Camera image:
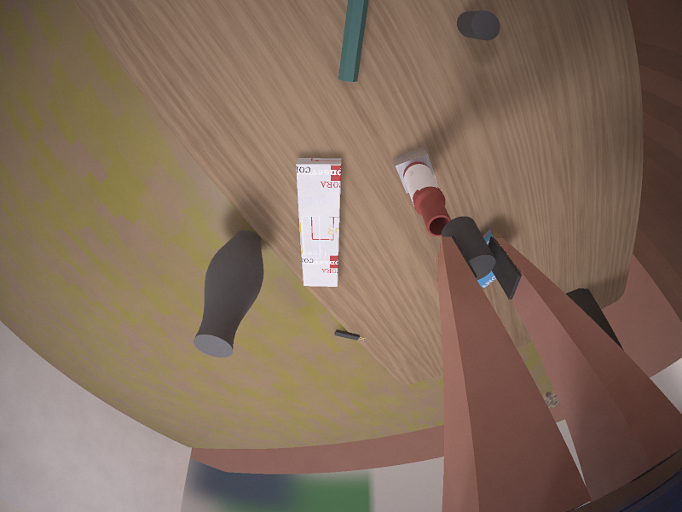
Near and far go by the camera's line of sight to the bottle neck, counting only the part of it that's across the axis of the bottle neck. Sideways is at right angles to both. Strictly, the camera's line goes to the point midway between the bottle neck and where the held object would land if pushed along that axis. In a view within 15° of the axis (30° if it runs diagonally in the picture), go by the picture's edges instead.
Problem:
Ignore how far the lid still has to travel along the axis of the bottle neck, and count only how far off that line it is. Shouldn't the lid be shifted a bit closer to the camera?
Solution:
No
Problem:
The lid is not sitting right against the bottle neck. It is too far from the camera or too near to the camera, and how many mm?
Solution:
Too near to the camera, by 2.6 mm.
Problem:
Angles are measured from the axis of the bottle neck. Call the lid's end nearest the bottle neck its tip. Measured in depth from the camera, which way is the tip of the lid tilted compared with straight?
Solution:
Toward the camera
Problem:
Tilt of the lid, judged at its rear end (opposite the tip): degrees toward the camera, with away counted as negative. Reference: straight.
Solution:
-9°
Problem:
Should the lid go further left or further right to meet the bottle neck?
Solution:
left
